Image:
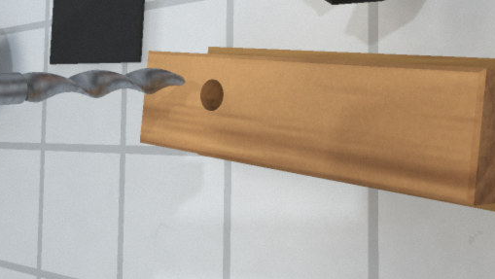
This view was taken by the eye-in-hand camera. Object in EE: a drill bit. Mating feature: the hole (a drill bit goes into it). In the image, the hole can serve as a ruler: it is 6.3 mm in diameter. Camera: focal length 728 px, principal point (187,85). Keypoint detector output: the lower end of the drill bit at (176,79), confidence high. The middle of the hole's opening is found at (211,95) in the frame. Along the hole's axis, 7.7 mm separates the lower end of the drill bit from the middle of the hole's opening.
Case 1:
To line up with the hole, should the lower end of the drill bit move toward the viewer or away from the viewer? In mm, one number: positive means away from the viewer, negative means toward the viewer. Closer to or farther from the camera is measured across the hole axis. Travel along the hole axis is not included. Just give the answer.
-2.6

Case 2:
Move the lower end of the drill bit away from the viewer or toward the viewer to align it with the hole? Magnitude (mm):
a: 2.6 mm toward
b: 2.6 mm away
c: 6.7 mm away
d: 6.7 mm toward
a

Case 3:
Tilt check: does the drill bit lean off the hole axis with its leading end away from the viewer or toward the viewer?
Away

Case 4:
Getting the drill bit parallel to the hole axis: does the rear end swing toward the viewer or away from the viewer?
Away

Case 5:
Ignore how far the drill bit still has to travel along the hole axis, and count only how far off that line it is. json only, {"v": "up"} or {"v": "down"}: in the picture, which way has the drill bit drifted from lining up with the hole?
{"v": "up"}

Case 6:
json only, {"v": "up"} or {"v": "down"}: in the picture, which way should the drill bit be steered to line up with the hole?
{"v": "down"}
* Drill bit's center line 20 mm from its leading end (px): (94,84)
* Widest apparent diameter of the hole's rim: 32 px
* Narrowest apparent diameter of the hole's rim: 23 px
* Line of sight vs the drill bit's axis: 45°
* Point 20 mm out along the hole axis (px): (135,88)
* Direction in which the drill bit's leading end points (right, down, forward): [0.69, -0.04, 0.72]
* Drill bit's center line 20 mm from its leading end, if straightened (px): (93,71)
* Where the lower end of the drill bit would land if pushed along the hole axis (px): (203,82)
